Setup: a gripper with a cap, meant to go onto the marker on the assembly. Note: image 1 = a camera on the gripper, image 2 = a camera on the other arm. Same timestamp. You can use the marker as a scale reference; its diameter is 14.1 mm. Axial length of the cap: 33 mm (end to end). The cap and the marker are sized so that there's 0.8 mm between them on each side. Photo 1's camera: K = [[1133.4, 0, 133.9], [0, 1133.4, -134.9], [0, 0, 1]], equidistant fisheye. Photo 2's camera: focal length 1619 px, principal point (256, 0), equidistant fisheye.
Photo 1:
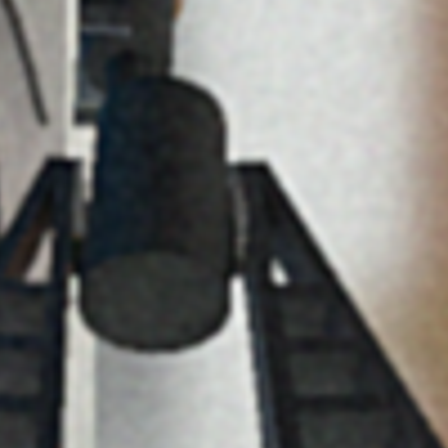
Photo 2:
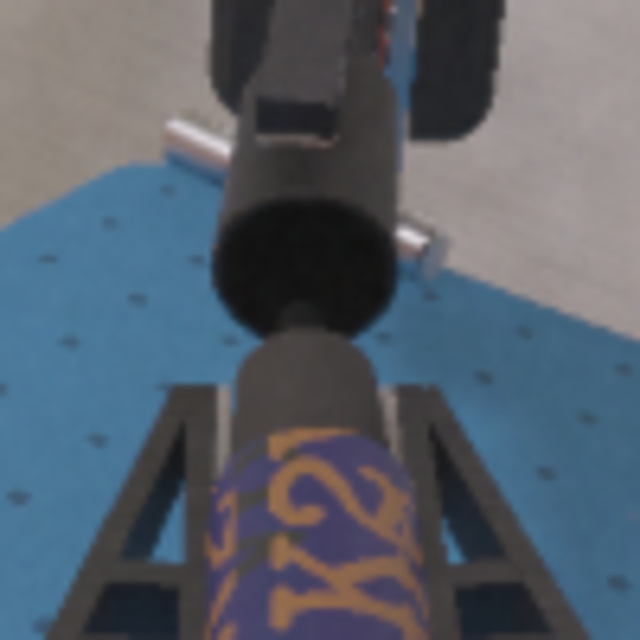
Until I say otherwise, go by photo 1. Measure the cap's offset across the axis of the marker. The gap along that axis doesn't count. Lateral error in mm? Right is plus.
5 mm
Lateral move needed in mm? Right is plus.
-5 mm
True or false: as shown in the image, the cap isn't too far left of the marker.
True
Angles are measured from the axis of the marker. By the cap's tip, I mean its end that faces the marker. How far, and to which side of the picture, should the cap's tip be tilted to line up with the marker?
2° to the left
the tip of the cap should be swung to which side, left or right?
left
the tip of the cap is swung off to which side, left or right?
right
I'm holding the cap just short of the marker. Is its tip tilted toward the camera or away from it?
Away from the camera.
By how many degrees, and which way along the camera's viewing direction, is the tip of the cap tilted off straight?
5° away from the camera
